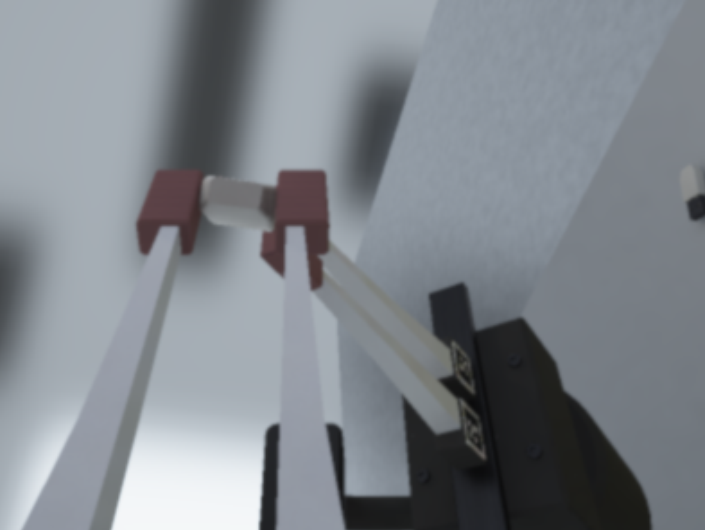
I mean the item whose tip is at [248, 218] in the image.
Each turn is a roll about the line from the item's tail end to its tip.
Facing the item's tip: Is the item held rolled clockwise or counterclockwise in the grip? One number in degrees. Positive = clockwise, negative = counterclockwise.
-8
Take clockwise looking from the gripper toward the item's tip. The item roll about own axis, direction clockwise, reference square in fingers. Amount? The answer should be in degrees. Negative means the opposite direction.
8
